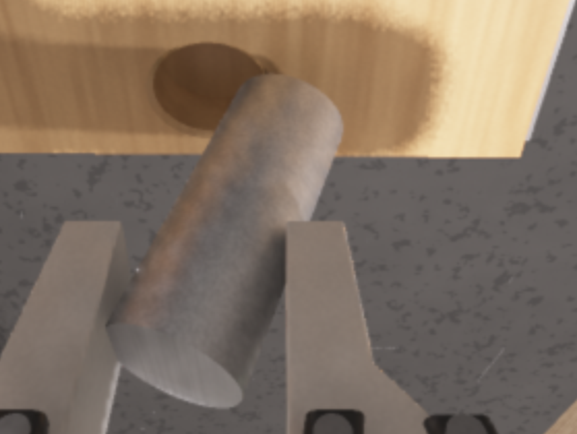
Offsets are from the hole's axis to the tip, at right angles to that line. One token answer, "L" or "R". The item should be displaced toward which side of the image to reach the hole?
L
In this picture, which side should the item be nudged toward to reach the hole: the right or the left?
It should be nudged toward the left.
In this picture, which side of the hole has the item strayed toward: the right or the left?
It has strayed toward the right.
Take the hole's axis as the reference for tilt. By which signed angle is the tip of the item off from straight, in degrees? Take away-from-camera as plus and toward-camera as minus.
-7°
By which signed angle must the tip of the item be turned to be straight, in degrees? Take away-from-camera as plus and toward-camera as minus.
+7°
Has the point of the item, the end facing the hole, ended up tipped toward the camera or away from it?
Toward the camera
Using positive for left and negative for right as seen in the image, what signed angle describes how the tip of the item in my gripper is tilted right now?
-19°
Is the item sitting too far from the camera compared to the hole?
Yes
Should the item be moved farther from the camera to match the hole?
No
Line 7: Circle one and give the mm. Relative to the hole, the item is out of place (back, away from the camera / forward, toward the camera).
Back, away from the camera, 2 mm
